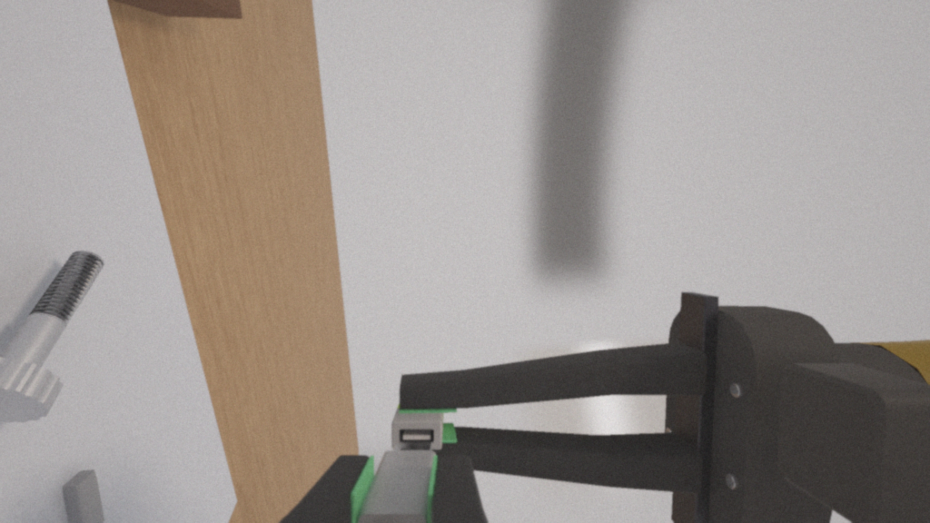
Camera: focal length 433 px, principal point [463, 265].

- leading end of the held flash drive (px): [413, 449]
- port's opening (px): [416, 435]
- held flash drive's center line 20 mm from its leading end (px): [406, 476]
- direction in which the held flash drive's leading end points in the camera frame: [-0.01, 0.03, 1.00]
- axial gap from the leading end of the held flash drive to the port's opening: 10.2 mm
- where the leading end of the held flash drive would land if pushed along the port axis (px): [416, 435]
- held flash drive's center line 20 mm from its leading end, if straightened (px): [407, 482]
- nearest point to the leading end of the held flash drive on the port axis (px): [413, 449]
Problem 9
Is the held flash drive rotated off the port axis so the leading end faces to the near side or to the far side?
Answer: far side
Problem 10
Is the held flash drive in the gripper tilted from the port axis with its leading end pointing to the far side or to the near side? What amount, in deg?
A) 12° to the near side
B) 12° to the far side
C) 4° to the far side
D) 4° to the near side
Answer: C
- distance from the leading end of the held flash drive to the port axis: 0.0 mm
